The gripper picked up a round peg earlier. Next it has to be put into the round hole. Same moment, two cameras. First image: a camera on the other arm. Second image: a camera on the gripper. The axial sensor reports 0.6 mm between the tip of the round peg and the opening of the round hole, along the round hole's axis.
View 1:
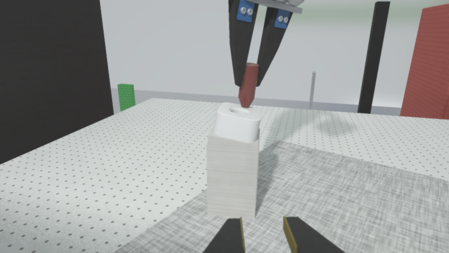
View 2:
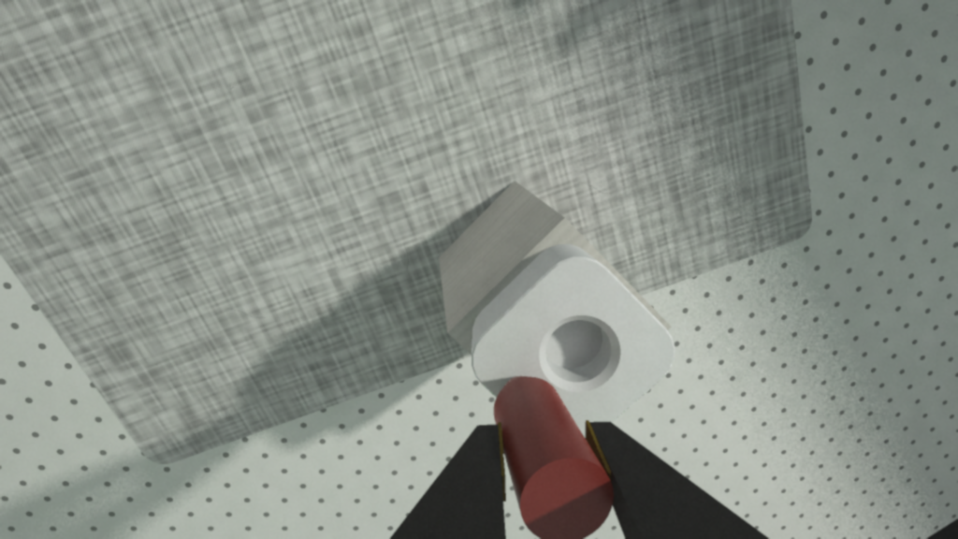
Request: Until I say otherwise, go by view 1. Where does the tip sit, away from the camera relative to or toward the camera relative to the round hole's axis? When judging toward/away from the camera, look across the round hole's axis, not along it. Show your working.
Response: View 1: tip at (245, 106), round hole at (239, 110)
View 2: tip at (519, 390), round hole at (579, 354)
Let g be the gap along the axis, d the offset away from view 1's camera, and s the offset to the right in view 1
s ≈ 5.1 mm
In view 1 it looks 5.9 mm out along the axis: 0.96 g + 0.28 d = 5.9
In view 2 it looks -19.3 mm across the axis (right is positive): -0.95 d - 0.32 s = -19.3
Solving: g = 0.7 mm, d = 18.6 mm
Answer: Away

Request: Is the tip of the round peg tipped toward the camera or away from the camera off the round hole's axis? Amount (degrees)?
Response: Away, 5°

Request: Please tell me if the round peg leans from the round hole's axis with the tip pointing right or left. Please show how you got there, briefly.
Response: Tip at (245, 106)
30 mm back along its center line: (248, 79)
If it were straight, that would be at (250, 79)
The difference has a component of 2.2 px left
At about 0.96 px/mm, that's 2.2 / 0.96 = 2.3 mm
Its rear end leans asin(2.3 / 30) = 4° that way, so its tip points right
Answer: Right

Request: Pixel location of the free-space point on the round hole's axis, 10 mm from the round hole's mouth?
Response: (241, 101)

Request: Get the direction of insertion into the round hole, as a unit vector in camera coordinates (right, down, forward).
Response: [-0.16, 0.92, 0.34]

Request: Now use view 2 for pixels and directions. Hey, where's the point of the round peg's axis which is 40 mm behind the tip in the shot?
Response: (558, 481)

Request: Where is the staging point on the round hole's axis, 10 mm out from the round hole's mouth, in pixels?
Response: (587, 369)

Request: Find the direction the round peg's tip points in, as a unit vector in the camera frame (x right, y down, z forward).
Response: [-0.11, -0.19, 0.98]

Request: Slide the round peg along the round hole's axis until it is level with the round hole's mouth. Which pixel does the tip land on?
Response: (519, 389)

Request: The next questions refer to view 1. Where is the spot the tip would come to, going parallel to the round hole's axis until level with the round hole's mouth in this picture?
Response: (245, 107)

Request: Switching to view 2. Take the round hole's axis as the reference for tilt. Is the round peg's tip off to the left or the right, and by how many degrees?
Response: The left, 6°
